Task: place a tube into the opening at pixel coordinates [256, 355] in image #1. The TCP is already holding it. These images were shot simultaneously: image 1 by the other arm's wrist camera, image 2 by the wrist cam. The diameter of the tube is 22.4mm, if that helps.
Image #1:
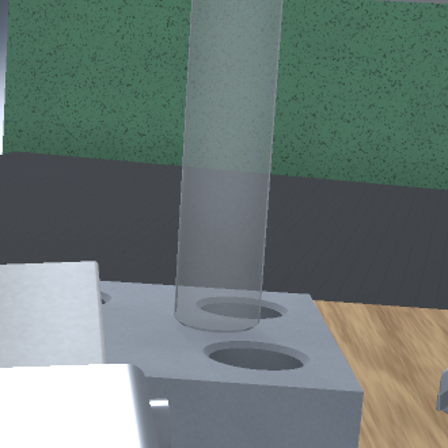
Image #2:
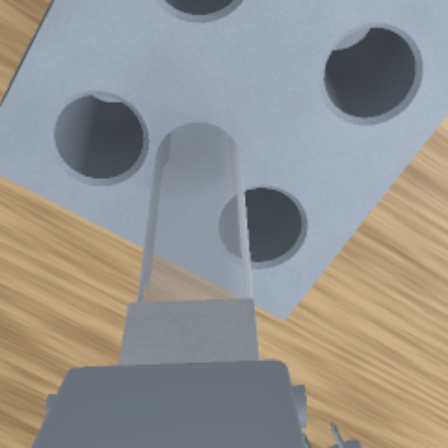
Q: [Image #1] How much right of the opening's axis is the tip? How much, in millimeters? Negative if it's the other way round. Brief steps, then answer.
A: Tip at [216, 321], opening at [256, 355]
Gap along the axis ≈ 1.6 mm
Pushed straight in, it lands at [216, 327]
Its miss has a component of 42.3 px left
Scale that way ≈ 3.98 px/mm
Offset = 42.3 / 3.98 = 10.6 mm
Final answer: -10.6

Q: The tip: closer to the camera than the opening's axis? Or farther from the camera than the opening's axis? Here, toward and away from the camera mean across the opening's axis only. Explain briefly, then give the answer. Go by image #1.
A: Image #1: tip at [216, 321], opening at [256, 355]
Image #2: tip at [198, 162], opening at [98, 140]
Let g be the gap along the axis, d the offset away from image #1's camera, and s the offset to the right in image #1
s ≈ -10.6 mm
In image #1 it looks 7.7 mm out along the axis: 0.97 g + 0.26 d = 7.7
In image #2 it looks 26.2 mm across the axis (right is positive): 0.92 d - 0.38 s = 26.2
Solving: g = 1.5 mm, d = 24.1 mm
Final answer: farther

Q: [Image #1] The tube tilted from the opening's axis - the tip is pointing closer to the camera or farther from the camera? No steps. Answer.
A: farther

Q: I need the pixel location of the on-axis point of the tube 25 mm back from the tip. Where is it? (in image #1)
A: [222, 228]

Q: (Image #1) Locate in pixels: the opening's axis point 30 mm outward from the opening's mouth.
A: [266, 234]

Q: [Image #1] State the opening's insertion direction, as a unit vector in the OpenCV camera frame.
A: [-0.05, 0.98, 0.20]

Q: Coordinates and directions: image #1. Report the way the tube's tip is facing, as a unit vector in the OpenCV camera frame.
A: [-0.03, 0.97, 0.24]

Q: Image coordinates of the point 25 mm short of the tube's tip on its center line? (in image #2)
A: [197, 203]

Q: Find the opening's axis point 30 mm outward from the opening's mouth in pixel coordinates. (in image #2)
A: [88, 191]

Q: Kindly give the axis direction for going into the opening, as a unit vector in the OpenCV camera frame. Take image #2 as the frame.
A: [-0.03, -0.56, 0.83]

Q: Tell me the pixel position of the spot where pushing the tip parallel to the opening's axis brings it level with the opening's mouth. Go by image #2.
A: [198, 160]
